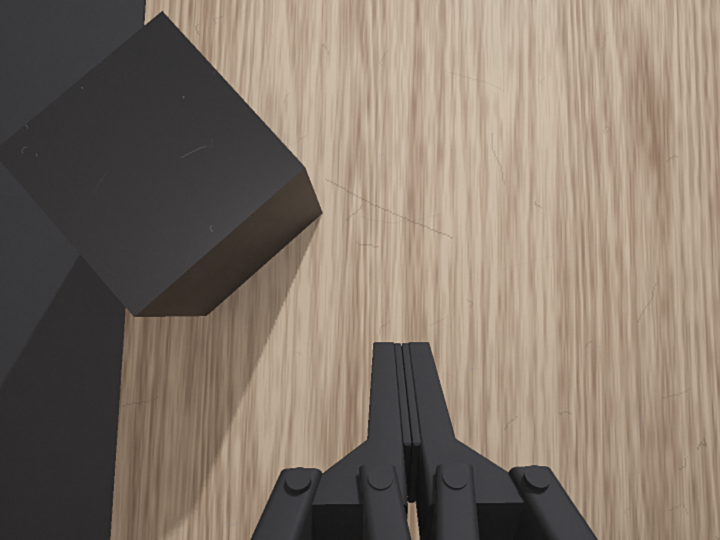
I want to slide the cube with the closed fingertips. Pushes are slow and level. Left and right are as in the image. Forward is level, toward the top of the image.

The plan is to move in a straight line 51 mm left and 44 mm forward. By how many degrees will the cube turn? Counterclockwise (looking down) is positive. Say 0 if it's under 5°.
0

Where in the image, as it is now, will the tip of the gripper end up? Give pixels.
(214, 211)

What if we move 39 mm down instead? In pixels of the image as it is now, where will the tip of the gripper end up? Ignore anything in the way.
(390, 358)

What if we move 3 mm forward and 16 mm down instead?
(395, 357)

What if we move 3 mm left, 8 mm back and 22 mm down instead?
(383, 388)

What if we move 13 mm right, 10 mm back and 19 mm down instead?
(437, 397)

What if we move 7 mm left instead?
(374, 372)
